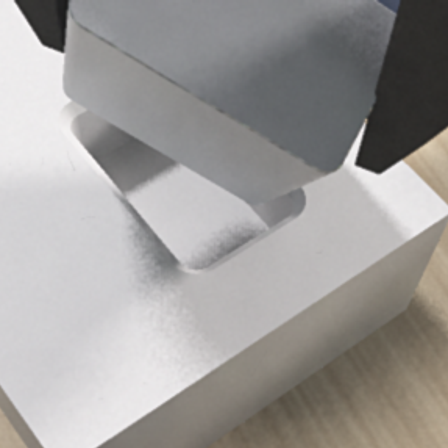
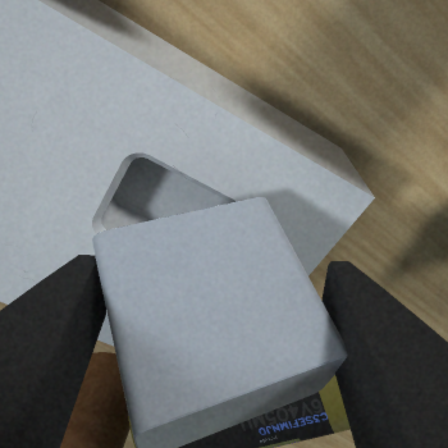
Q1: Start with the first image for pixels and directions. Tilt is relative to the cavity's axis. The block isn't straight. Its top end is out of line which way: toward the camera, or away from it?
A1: toward

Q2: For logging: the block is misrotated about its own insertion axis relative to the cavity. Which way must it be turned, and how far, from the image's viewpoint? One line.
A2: clockwise 29 degrees

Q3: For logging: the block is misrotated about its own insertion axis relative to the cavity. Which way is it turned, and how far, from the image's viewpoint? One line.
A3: counterclockwise 29 degrees

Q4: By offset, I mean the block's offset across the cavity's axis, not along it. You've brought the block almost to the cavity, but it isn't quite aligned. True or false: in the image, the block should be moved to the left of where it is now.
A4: True

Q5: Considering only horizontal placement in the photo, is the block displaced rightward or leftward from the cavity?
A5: It's displaced rightward.

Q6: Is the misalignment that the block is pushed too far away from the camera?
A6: Yes

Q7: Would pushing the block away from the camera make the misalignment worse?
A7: Yes

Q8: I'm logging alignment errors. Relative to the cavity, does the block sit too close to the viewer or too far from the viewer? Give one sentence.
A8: It sits too far from the viewer.

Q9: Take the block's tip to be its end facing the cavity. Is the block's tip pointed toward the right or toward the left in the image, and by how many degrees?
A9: Toward the left, 9°
